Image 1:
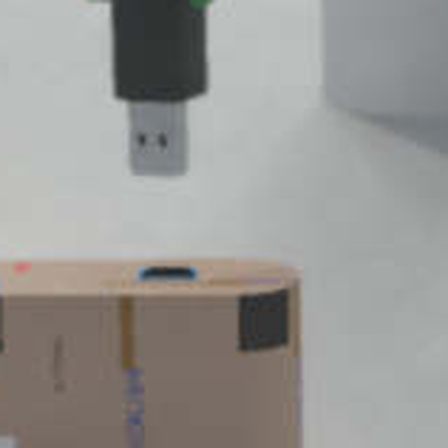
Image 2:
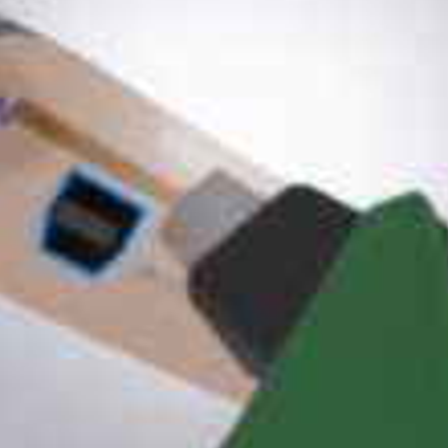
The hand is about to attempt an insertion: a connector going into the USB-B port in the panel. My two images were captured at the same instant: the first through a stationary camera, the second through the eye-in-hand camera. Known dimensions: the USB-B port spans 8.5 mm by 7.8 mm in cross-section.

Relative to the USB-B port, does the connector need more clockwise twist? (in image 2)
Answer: No.
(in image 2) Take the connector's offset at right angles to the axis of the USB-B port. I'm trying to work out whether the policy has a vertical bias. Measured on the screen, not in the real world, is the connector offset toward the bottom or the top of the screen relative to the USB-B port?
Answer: Top
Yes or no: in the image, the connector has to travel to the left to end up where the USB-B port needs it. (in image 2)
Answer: Yes
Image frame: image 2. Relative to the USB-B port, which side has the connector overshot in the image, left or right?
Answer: Right
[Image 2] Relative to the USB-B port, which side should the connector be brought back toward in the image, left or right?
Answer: Left
